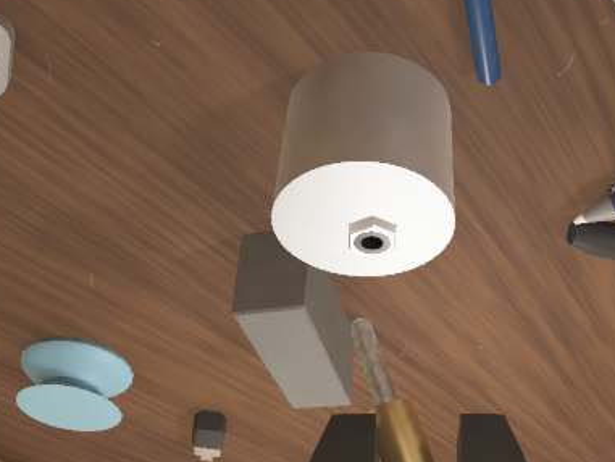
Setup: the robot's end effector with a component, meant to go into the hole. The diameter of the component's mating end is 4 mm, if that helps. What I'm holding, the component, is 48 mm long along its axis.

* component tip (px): (358, 322)
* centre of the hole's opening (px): (372, 242)
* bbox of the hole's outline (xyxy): [360, 235, 383, 249]
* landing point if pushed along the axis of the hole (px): (363, 231)

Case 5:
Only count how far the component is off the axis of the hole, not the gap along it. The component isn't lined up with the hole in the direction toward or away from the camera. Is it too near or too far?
Too near

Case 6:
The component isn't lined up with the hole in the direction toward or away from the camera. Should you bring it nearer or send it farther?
Farther

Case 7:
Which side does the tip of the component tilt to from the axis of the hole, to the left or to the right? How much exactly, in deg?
19 degrees left

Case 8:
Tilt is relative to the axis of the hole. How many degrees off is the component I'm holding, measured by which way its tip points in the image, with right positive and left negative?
-19°

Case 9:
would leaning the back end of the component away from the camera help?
no
